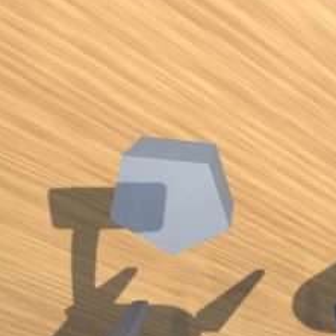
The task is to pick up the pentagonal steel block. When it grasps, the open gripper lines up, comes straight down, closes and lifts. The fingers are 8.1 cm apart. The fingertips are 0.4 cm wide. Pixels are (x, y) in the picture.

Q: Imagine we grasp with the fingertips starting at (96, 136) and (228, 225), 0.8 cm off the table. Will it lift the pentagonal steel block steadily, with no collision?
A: Yes.
